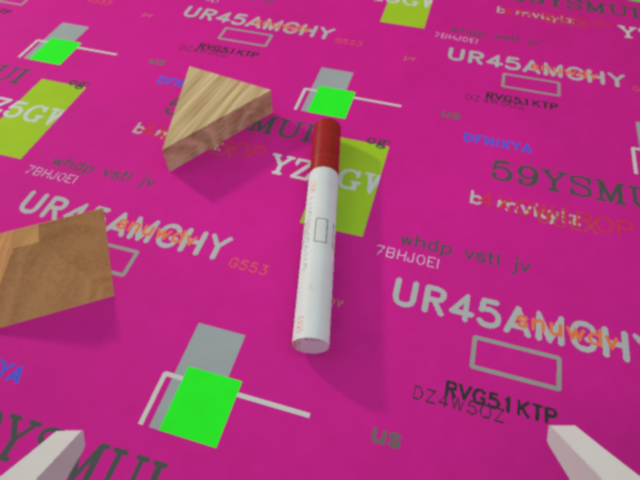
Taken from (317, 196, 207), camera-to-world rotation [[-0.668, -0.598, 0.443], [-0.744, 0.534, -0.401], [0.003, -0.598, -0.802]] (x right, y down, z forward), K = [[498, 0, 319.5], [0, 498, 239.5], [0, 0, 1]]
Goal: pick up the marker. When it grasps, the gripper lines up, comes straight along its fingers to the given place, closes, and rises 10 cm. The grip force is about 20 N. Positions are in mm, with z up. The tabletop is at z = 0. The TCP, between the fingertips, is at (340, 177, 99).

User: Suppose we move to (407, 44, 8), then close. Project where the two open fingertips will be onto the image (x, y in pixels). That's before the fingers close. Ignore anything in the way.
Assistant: (329, 210) and (514, 209)

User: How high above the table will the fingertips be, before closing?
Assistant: 8 mm

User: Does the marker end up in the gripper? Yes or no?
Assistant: No

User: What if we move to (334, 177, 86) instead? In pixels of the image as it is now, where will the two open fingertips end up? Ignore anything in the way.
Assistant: (116, 472) and (546, 467)

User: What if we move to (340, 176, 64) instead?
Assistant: (137, 472) and (501, 468)

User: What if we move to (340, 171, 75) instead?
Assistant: (143, 447) and (526, 443)

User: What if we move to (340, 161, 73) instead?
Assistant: (177, 424) and (544, 420)
